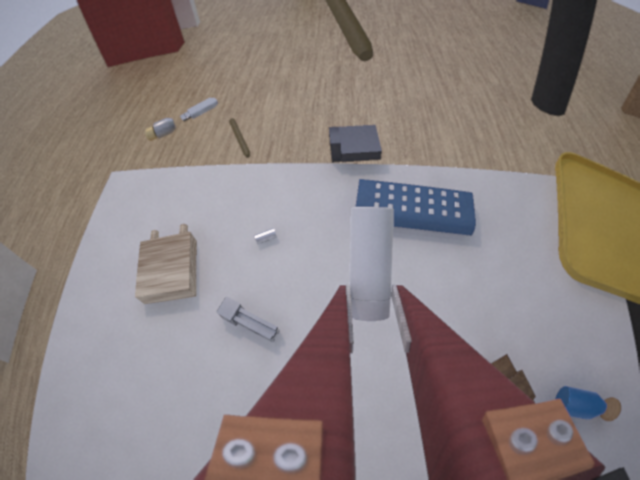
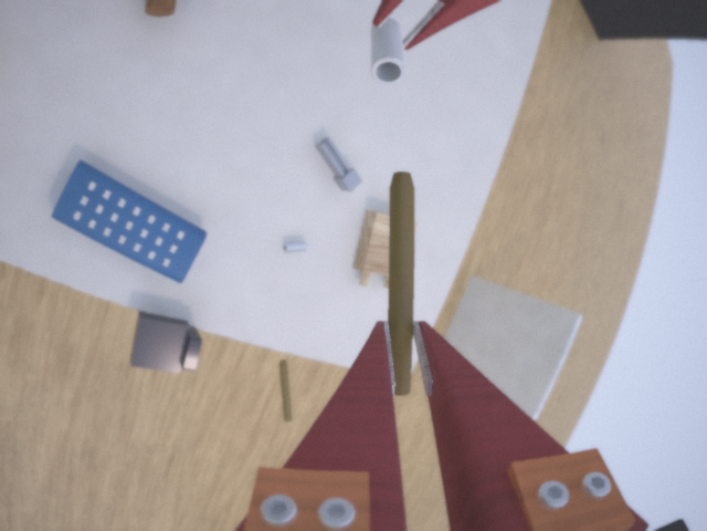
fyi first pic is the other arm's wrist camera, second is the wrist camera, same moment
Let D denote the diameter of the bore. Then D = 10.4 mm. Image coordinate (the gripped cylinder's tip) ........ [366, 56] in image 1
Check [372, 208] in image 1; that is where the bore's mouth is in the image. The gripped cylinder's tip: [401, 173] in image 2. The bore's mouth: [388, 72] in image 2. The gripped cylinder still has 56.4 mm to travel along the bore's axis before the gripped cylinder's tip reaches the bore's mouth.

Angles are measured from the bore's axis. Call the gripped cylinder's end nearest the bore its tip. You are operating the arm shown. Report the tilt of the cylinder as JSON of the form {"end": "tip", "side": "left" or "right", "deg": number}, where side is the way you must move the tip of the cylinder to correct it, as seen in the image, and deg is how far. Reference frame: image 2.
{"end": "tip", "side": "left", "deg": 2}
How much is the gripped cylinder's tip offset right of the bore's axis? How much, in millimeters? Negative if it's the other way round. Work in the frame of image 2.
2.7
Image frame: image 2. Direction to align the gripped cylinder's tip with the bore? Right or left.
Left
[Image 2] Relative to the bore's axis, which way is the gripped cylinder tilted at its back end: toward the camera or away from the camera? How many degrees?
25° away
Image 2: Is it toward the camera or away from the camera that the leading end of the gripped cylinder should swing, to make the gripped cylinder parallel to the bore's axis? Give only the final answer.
Away
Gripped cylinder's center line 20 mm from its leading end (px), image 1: [349, 24]
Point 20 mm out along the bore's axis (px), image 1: [372, 151]
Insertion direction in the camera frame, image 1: [-0.02, 1.00, 0.05]
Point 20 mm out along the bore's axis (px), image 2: [390, 101]
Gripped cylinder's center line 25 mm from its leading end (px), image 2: [401, 252]
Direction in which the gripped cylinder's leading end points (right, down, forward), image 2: [0.02, -1.00, 0.01]
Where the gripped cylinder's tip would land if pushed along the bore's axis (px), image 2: [395, 72]
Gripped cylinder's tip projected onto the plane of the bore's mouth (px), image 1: [367, 207]
